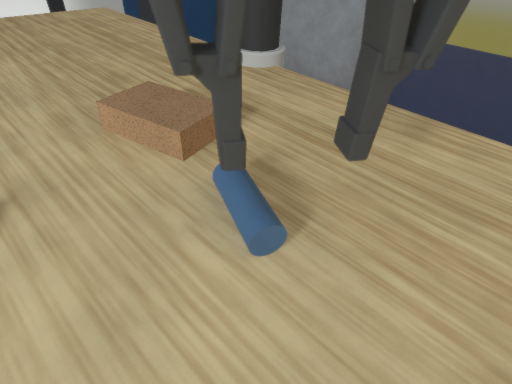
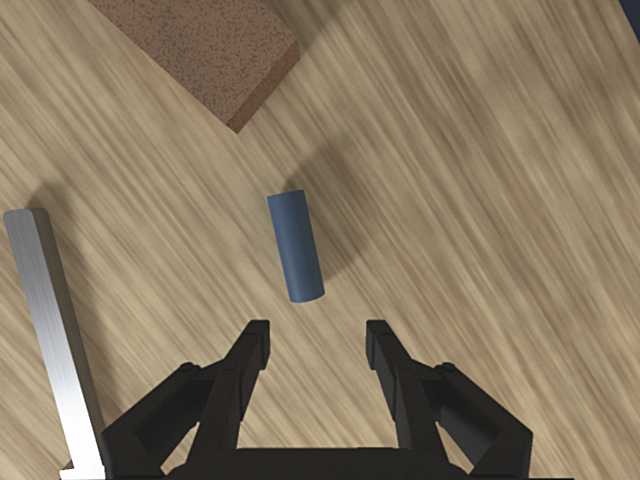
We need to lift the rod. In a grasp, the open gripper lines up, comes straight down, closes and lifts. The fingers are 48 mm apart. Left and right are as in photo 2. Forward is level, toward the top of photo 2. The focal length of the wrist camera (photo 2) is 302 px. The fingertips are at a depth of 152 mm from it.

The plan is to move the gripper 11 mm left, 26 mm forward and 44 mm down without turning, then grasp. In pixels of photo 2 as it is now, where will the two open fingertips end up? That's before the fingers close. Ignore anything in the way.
(262, 267) and (338, 267)

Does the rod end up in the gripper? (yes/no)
no

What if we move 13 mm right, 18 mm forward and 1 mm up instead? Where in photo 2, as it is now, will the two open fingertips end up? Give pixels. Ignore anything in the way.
(296, 303) and (393, 303)

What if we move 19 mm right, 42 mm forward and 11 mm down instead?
(308, 250) and (400, 251)

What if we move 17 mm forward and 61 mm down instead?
(283, 274) and (352, 274)

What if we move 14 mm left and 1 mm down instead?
(243, 336) and (337, 336)

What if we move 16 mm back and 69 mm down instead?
(285, 314) and (350, 314)

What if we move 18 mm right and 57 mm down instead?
(309, 298) and (378, 298)

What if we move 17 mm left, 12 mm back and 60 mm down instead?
(260, 313) and (328, 313)

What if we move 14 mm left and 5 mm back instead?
(243, 346) and (338, 346)
